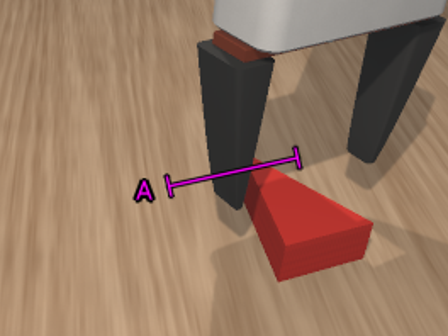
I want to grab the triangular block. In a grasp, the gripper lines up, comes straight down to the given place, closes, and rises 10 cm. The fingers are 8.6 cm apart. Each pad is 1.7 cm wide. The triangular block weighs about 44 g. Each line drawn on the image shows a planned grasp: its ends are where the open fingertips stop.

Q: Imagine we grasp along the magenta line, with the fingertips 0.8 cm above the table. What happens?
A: It's held firmly, and lifts cleanly.
